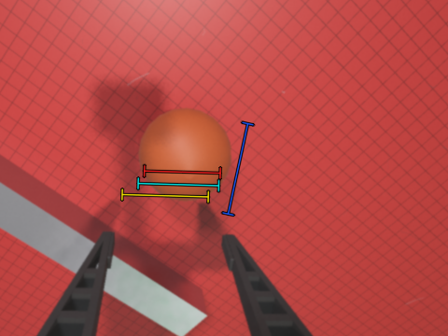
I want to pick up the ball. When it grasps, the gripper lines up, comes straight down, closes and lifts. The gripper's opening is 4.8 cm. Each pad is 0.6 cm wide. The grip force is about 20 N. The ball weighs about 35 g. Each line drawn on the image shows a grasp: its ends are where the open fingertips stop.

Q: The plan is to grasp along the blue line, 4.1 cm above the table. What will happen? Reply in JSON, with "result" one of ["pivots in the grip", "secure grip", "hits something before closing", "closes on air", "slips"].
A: {"result": "closes on air"}
